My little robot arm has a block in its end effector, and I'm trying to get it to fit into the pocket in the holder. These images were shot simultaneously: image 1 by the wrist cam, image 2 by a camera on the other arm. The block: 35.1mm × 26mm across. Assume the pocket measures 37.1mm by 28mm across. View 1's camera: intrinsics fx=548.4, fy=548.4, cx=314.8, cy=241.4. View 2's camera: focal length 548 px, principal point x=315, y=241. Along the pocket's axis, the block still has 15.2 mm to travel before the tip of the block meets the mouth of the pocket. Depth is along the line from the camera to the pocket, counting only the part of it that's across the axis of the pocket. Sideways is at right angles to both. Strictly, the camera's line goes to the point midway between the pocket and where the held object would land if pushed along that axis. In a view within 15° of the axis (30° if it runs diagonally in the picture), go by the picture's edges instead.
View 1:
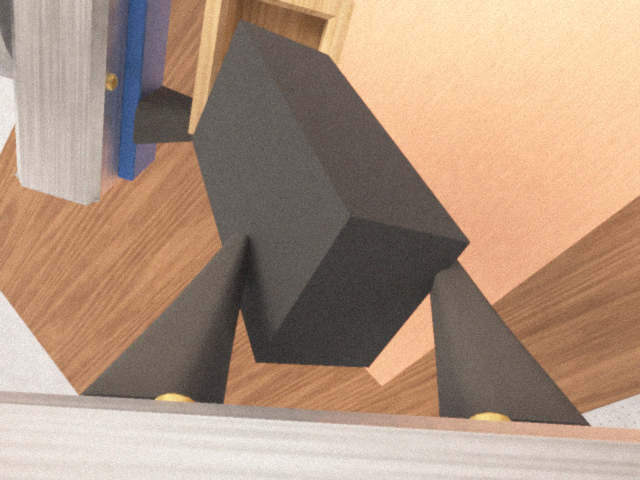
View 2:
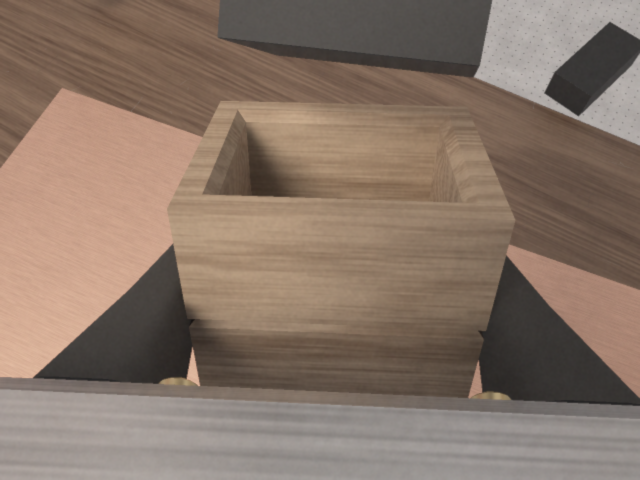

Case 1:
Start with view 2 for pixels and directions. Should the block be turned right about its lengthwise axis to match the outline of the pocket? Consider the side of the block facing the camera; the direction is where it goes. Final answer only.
Yes
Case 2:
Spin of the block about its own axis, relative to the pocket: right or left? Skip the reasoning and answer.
Left
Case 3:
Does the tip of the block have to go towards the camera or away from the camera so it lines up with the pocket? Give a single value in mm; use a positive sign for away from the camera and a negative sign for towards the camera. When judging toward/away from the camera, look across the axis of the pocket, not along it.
0.0
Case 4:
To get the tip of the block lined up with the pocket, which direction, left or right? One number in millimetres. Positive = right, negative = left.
-2.2
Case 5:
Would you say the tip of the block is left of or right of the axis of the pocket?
Right
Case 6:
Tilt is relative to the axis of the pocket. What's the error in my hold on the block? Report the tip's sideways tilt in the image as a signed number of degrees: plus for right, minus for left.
-5°
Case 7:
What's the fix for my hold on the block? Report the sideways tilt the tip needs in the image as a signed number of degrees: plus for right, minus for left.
5°
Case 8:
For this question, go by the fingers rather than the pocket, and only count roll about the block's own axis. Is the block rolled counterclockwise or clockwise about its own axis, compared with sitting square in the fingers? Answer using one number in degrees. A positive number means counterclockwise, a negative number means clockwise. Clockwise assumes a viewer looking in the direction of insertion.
-28
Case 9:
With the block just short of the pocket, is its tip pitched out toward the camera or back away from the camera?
Out toward the camera
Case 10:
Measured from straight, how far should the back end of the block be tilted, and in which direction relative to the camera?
21°, toward the camera
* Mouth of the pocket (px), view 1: x=266, y=73
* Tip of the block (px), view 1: x=258, y=97
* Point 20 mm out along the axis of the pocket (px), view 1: x=258, y=94
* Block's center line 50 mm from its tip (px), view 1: x=315, y=211
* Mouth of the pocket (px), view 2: x=341, y=149
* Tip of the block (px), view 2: x=358, y=60
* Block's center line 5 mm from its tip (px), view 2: x=363, y=25
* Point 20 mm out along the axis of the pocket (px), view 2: x=345, y=26
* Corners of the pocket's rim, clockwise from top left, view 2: x=245, y=113, x=440, y=118, x=465, y=196, x=216, y=188
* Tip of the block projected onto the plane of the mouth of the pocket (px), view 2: x=354, y=150
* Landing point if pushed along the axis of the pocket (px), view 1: x=264, y=80
